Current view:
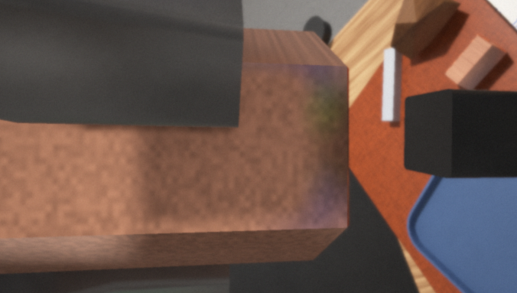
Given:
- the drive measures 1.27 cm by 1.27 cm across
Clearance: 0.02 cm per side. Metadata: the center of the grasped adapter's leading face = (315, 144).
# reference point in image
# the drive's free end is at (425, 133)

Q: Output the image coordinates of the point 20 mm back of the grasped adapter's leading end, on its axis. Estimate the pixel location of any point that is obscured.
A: (164, 144)

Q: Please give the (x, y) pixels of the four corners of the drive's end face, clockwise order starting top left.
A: (404, 97), (452, 87), (451, 179), (403, 169)

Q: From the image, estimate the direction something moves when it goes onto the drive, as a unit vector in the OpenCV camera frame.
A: [0.99, 0.01, 0.15]

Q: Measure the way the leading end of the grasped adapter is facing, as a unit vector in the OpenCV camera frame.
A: [0.99, 0.01, 0.14]

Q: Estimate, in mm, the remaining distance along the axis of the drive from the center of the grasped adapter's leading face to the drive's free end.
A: 19 mm

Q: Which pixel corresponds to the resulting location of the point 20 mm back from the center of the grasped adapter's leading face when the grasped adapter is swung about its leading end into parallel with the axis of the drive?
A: (164, 144)

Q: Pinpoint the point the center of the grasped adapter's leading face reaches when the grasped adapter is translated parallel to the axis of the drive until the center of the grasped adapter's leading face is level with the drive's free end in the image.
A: (441, 145)

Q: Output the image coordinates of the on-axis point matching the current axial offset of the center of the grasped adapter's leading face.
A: (308, 132)

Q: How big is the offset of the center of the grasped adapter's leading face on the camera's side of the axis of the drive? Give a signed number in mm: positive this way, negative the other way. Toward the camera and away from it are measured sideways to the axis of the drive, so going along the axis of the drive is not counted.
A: 4

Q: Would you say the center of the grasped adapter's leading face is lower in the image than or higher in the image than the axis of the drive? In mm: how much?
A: 2 mm lower

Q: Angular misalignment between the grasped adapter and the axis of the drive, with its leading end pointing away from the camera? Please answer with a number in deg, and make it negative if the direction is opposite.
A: -1

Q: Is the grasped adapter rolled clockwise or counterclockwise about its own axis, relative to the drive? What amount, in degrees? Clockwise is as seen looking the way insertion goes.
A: 28 deg clockwise

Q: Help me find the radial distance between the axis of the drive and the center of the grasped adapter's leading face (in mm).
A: 4
